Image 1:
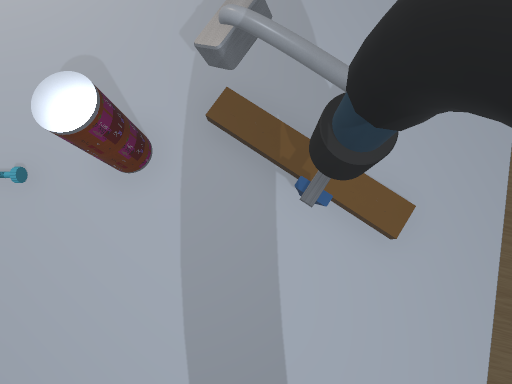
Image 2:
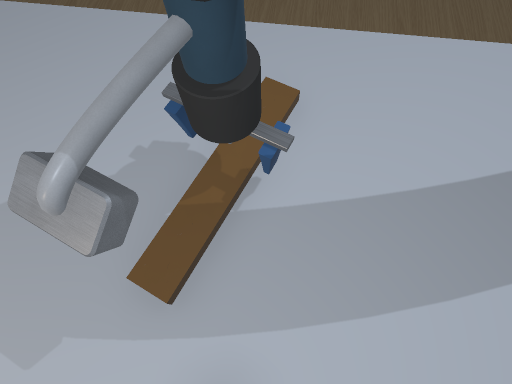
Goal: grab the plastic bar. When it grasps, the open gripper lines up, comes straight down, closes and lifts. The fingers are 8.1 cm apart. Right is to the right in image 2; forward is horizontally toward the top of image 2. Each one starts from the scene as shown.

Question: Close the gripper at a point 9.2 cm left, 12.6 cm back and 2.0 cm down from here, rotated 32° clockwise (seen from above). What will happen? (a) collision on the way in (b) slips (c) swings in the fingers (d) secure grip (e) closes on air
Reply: b

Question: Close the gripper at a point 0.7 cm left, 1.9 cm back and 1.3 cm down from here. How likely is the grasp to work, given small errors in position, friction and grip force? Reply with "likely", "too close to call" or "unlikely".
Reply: too close to call

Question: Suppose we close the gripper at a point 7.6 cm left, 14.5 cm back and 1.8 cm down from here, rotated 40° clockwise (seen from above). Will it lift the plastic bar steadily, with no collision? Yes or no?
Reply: No

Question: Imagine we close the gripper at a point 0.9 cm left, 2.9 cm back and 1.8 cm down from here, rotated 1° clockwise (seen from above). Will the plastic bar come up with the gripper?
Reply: Yes

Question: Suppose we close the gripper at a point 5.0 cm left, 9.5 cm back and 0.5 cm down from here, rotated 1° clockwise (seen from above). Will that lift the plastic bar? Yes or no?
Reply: No

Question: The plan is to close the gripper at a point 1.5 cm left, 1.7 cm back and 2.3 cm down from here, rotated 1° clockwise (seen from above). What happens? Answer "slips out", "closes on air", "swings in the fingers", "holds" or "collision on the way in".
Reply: holds

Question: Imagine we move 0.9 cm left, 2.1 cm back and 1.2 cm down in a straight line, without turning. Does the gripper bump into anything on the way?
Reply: No.

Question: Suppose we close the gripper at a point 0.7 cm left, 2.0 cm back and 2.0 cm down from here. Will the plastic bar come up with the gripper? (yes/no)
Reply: yes

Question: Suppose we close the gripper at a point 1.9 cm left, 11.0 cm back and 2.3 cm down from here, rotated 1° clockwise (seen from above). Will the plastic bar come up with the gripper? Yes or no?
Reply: No

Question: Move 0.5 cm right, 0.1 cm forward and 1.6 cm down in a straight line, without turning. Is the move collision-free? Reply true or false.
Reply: true

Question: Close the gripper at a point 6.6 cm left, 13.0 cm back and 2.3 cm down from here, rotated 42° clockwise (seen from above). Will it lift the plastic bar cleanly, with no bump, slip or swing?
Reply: No

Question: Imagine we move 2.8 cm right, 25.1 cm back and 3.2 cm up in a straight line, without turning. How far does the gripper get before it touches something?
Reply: About 18.7 cm

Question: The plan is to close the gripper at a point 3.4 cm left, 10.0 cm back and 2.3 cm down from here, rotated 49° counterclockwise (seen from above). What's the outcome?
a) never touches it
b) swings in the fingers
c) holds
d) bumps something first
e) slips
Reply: d
